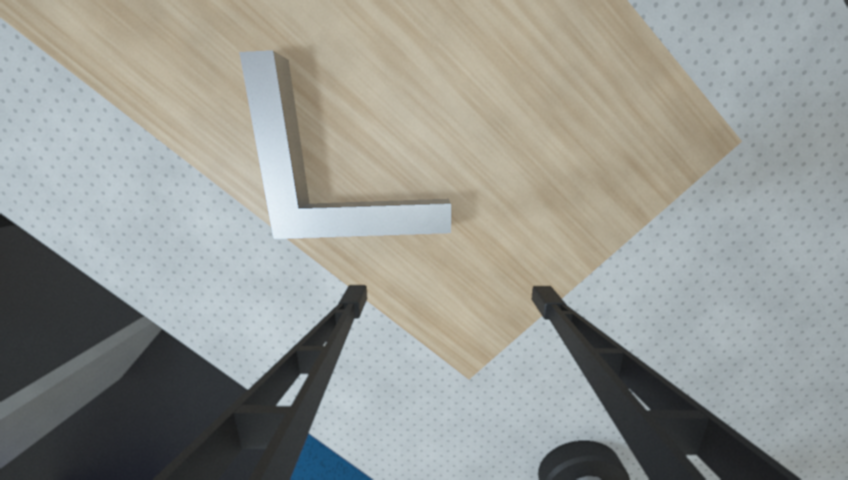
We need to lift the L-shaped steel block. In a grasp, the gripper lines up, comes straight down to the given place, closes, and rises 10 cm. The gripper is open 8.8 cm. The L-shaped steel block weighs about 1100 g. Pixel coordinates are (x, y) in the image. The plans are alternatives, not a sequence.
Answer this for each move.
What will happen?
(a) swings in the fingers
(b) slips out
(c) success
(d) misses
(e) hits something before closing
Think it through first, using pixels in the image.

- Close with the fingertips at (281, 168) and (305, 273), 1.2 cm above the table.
Way in: a finger hits the L-shaped steel block at (279, 167).
Answer: e

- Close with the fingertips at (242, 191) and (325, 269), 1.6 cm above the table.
Way in: clear.
The fingers overlap it by 0.8 cm from their tips.
They meet a corner or a slope.
That's too steep for friction to hold.
Answer: b
